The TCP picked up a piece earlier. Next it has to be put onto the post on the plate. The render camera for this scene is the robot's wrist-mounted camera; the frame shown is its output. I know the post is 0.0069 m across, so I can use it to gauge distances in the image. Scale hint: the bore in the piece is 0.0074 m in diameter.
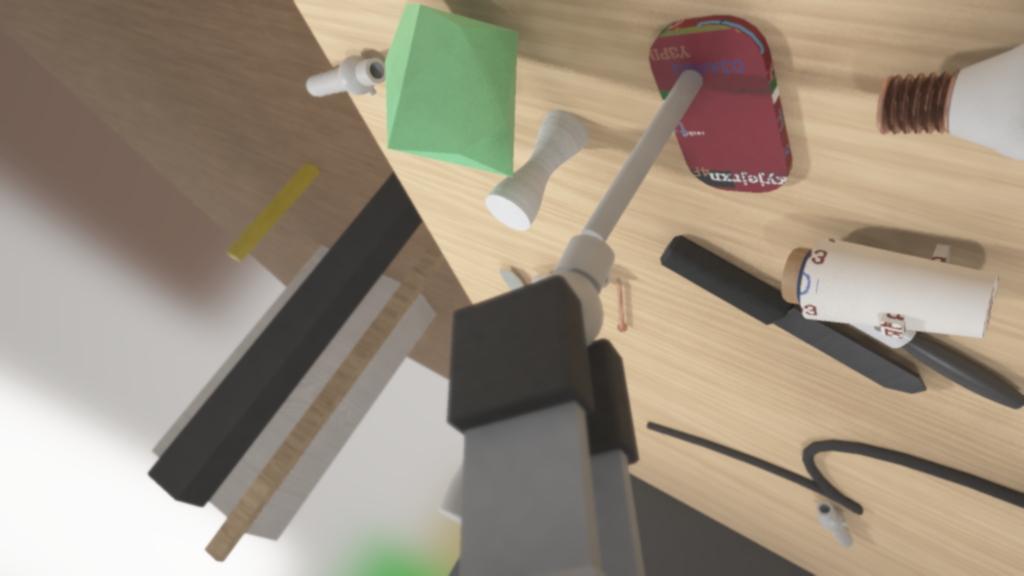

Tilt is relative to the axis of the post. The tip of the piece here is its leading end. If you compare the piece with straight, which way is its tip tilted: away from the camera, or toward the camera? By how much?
Away from the camera, 7 degrees

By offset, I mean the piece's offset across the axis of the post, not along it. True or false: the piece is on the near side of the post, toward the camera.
True

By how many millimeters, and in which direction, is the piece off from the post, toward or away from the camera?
18.5 mm toward the camera

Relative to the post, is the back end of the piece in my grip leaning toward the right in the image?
Yes

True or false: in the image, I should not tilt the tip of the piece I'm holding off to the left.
True

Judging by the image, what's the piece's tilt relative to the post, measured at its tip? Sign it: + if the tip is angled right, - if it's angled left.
-5°

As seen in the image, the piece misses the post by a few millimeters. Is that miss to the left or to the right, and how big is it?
To the right, 1.5 mm

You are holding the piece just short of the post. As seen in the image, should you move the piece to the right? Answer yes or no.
No
